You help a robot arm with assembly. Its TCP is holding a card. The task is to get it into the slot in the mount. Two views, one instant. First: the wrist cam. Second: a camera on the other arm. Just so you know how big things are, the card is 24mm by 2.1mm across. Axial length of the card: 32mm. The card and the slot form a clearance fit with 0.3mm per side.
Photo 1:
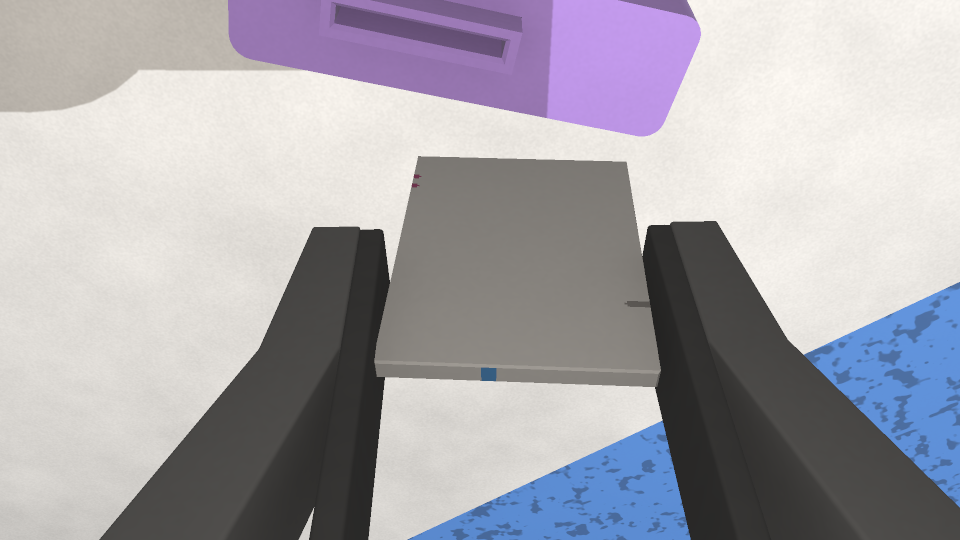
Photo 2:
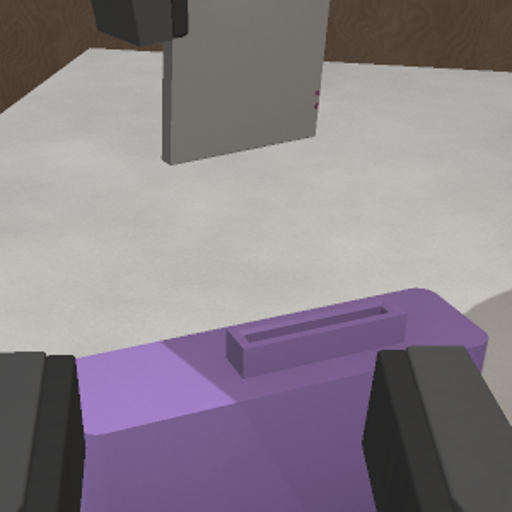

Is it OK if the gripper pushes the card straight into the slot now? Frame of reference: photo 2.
No. Tilt the card's tail end 2.5° left, pivoting on its leading end. Twist it 12.4° clockwise, as seen from its tail end. Move the card 12.2 mm right and 6.9 mm farther from the camera. Then guide it straight in.
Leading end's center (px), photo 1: (521, 165)
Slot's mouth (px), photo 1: (420, 34)
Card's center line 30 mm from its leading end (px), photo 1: (516, 357)
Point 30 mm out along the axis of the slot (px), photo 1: (401, 147)
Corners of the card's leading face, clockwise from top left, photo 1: (418, 155), (626, 160), (624, 176), (419, 170)
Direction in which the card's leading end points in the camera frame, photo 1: [0.05, -0.66, 0.75]
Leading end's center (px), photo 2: (241, 148)
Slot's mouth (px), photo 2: (318, 320)
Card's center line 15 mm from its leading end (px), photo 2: (248, 31)
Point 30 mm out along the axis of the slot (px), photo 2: (331, 133)
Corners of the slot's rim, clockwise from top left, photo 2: (243, 332), (381, 302), (390, 310), (250, 340)
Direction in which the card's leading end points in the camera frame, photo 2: [-0.03, 0.82, 0.57]
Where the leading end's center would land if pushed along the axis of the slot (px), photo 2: (238, 340)
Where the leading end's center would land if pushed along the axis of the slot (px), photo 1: (516, 49)
